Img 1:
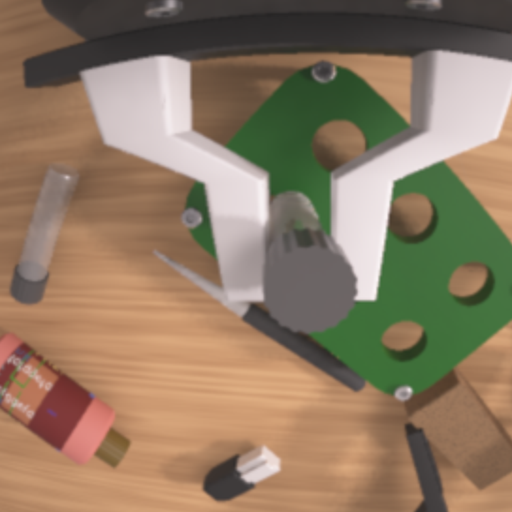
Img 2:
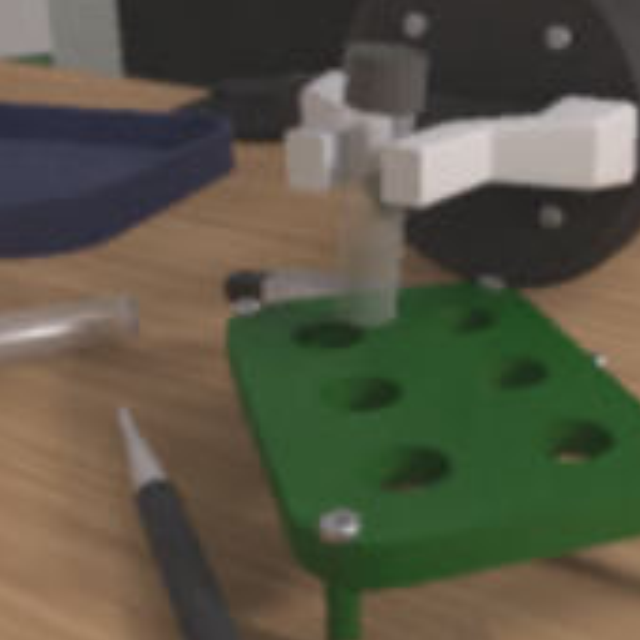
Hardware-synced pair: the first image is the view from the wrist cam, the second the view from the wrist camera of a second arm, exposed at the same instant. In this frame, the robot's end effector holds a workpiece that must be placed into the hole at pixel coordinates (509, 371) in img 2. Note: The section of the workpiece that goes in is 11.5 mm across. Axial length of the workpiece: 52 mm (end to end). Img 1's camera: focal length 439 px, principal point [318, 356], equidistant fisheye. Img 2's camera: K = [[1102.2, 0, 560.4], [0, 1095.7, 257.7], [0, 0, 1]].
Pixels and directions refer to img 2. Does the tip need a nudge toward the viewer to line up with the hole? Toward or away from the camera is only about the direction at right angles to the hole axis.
Yes
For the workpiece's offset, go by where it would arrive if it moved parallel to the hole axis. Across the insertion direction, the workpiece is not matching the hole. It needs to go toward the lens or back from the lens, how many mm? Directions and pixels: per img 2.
Toward the lens, 18.5 mm.
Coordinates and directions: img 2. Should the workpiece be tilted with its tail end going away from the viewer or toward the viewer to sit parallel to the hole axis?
Away
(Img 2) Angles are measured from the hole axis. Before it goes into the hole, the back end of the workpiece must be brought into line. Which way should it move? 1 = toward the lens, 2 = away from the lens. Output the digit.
2
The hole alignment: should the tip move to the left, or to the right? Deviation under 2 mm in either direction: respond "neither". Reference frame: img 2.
Right
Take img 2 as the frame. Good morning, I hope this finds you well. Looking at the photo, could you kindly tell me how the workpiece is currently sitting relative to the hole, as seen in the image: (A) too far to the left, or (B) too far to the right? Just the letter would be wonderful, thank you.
A
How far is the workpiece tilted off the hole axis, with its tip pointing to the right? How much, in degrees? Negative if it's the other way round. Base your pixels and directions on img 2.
-6
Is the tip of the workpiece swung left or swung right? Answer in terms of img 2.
It's swung left.
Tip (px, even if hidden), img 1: [290, 212]
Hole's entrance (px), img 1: [412, 219]
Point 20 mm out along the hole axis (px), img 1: [429, 240]
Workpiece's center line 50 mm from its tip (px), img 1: [309, 285]
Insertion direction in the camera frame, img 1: [0.00, -0.53, 0.85]
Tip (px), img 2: [364, 314]
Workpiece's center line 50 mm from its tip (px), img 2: [386, 63]
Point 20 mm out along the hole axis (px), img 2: [511, 269]
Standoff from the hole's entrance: 4.4 mm
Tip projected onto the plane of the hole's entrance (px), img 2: [365, 335]
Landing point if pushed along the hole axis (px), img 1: [291, 208]
